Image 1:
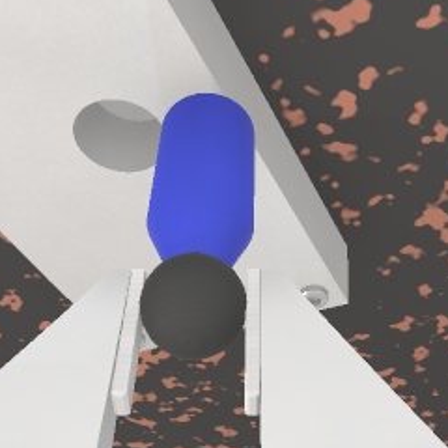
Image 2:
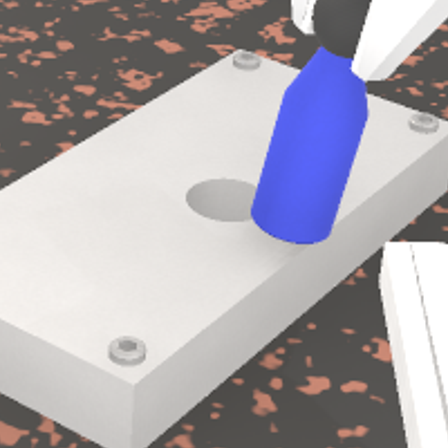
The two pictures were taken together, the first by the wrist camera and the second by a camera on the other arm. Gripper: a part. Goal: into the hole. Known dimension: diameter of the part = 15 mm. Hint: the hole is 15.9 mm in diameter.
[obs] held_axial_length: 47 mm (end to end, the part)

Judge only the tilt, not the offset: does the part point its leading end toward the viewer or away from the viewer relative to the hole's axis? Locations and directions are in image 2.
Toward
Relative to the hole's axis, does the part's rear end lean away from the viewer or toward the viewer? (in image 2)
Away
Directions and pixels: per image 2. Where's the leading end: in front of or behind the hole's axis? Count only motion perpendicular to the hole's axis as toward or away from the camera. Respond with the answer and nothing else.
In front
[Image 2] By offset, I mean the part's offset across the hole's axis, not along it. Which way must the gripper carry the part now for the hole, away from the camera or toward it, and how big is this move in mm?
Away from the camera, 10 mm.
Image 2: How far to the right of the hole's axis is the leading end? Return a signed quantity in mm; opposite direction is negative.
12
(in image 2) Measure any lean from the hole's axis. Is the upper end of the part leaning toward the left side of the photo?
No
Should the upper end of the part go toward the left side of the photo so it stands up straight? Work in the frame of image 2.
Yes
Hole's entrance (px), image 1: (120, 137)
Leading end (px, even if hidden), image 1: (208, 133)
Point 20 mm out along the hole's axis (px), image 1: (99, 224)
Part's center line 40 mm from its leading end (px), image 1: (194, 302)
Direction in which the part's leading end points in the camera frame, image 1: [0.00, -0.68, 0.73]
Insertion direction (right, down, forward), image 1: [0.06, -0.78, 0.62]
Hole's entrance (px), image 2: (227, 199)
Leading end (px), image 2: (290, 223)
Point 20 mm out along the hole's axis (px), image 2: (235, 105)
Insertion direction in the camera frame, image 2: [-0.04, 0.82, 0.57]
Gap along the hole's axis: 3 mm
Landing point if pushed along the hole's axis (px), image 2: (288, 234)
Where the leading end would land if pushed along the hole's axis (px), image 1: (209, 123)
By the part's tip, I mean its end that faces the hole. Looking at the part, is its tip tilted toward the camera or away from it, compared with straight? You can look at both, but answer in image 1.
away
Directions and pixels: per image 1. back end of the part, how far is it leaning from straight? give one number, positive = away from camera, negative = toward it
-9°
